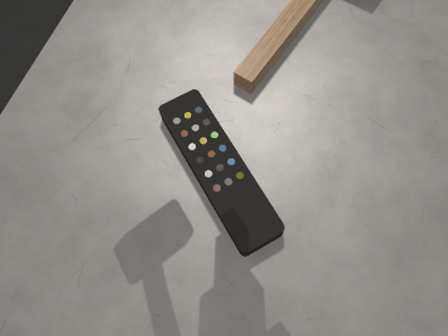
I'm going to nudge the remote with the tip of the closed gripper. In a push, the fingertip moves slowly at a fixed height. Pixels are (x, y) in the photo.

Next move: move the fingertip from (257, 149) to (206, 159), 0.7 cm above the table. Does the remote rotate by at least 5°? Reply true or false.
true

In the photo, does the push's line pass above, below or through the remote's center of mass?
Above it

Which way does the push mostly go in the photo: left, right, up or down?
left
